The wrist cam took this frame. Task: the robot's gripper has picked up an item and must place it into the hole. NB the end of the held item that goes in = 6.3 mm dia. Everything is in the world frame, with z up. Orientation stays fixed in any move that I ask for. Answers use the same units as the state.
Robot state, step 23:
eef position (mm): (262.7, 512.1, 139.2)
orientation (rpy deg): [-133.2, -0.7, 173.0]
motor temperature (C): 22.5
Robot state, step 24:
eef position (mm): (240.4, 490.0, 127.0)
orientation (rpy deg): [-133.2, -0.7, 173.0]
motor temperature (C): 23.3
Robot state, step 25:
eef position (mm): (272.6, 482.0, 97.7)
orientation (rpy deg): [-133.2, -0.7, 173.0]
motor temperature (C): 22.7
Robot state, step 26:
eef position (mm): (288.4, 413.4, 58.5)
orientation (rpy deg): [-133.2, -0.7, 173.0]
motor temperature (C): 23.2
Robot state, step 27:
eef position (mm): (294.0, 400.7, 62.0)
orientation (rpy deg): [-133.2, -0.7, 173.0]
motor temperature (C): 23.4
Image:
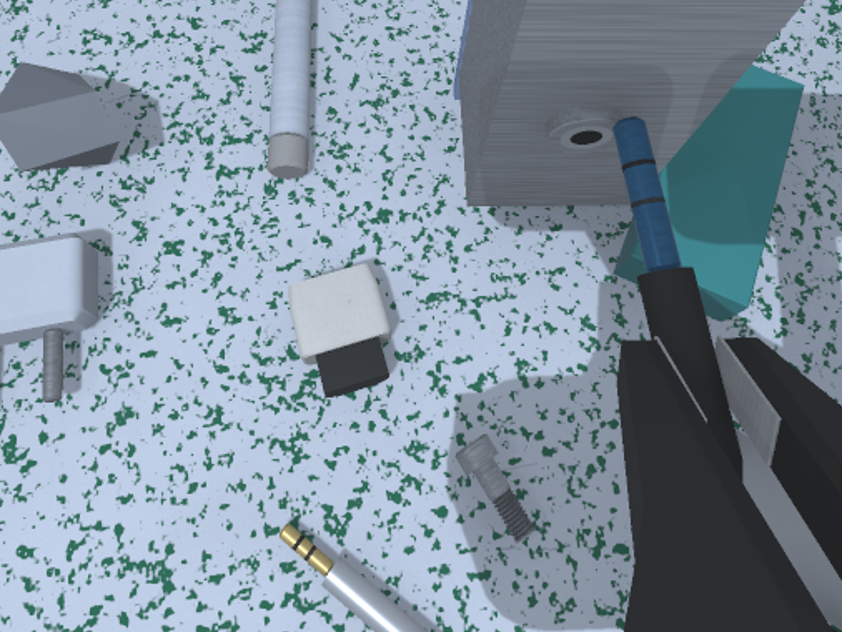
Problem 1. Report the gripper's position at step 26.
(288.4, 413.4, 58.5)

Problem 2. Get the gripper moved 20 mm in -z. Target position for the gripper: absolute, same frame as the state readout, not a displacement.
(294.0, 400.7, 42.0)
